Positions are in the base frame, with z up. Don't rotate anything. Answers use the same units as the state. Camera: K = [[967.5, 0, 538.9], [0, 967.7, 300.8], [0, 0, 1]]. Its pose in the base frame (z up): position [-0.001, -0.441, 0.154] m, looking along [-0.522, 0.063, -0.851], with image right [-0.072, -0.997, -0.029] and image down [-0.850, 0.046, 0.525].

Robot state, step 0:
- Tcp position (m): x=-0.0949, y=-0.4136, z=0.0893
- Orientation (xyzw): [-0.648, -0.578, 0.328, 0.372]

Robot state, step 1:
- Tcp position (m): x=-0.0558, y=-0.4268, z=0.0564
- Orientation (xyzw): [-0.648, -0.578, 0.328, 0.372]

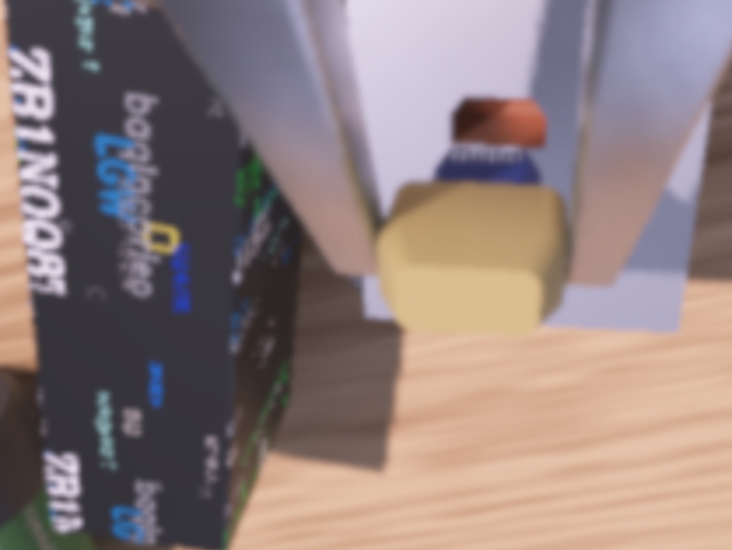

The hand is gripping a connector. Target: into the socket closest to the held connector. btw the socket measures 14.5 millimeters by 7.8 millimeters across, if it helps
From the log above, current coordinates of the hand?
x=-0.0558, y=-0.4268, z=0.0564
